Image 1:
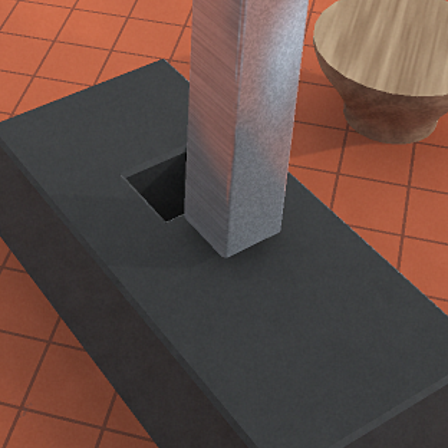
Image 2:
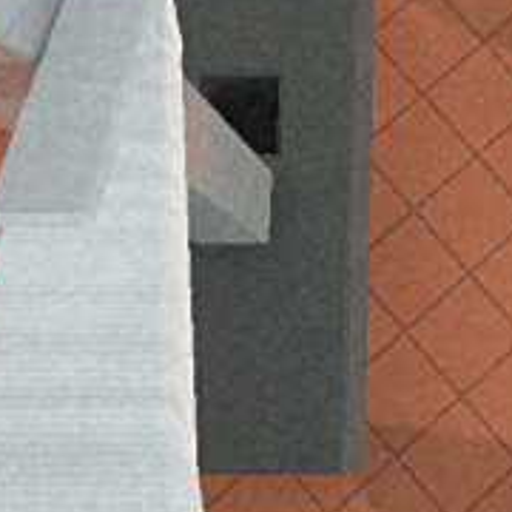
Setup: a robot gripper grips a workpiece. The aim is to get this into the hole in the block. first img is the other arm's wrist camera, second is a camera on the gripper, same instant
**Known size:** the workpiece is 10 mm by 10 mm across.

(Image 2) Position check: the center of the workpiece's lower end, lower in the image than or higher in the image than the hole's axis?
lower

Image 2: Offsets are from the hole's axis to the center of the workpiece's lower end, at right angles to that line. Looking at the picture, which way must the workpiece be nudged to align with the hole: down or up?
Up
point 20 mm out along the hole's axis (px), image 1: [179, 75]
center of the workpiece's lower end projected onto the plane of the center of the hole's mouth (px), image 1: [231, 234]
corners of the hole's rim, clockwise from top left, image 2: [198, 74], [278, 74], [275, 153], [194, 153]
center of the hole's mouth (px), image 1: [176, 182]
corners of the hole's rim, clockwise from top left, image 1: [125, 174], [185, 148], [228, 189], [166, 218]
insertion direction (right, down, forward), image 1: [0.01, 0.76, 0.65]
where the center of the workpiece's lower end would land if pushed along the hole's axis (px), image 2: [235, 208]
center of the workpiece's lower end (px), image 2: [232, 205]
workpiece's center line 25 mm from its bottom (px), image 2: [191, 172]
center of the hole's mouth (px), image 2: [236, 113]
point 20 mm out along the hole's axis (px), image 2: [206, 77]
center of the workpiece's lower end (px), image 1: [232, 222]
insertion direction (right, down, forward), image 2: [0.00, 0.23, 0.97]
